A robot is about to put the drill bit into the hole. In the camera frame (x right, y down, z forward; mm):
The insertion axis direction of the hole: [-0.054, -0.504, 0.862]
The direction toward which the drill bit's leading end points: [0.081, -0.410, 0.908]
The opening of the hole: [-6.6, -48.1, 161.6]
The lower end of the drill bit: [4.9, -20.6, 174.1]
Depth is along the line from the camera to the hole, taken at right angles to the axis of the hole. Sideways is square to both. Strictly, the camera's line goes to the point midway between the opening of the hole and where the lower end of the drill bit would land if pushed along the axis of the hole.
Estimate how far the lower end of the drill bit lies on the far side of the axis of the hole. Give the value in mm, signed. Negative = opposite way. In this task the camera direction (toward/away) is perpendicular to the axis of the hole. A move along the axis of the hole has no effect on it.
31
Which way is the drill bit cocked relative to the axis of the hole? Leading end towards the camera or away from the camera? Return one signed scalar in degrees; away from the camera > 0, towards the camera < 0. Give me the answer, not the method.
7
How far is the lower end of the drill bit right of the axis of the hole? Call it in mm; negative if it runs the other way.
7
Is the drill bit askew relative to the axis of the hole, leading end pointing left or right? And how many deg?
7° right
